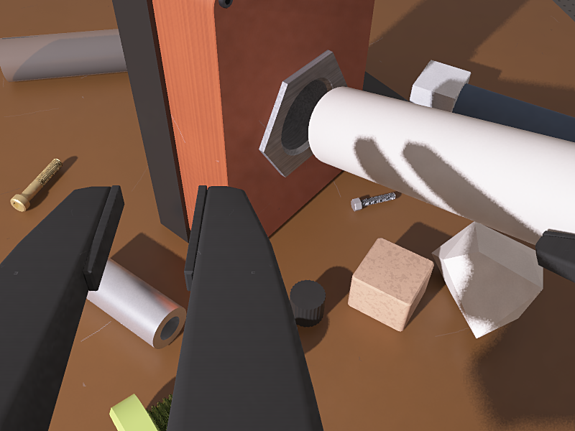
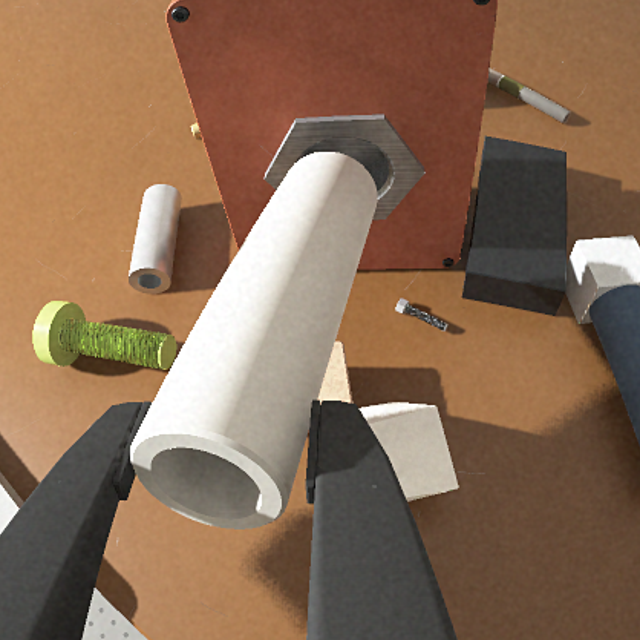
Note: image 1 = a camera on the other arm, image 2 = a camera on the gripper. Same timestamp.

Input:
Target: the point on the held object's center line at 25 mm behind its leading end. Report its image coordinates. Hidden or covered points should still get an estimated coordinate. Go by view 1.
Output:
(380, 139)
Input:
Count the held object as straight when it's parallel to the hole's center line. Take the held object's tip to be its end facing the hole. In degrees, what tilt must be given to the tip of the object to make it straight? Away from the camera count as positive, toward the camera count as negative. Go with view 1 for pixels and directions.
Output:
-20°
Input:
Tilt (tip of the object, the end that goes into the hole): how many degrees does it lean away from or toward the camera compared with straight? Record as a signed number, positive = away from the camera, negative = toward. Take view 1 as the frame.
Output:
20°
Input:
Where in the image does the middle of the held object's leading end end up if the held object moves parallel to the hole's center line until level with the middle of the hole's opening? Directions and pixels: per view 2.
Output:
(331, 159)
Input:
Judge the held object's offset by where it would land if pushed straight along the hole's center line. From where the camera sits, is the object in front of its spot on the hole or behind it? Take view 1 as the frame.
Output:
in front
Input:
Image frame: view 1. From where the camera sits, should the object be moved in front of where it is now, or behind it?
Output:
behind
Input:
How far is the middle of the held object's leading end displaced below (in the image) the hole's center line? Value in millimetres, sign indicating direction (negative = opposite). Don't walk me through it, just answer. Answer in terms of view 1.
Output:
-3
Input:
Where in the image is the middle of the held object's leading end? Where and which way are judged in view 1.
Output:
(337, 125)
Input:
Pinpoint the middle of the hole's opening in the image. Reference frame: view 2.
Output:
(344, 174)
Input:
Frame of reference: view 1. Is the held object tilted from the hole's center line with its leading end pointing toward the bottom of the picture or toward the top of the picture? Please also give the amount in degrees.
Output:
Down, 7°
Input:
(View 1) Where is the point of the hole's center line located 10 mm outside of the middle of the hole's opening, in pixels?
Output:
(325, 126)
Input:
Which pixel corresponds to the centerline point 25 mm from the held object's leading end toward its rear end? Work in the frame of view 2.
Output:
(314, 228)
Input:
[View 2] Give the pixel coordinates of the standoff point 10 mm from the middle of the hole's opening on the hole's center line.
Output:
(344, 192)
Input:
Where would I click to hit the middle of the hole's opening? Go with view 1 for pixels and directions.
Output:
(308, 117)
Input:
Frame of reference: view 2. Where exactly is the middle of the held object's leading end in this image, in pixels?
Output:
(330, 194)
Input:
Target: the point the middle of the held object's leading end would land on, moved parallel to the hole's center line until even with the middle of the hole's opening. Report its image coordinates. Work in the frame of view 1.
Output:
(303, 107)
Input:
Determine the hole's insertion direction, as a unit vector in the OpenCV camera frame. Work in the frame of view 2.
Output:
[0.00, -0.93, 0.38]
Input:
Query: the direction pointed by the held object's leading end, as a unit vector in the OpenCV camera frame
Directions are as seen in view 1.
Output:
[-0.62, -0.33, 0.71]
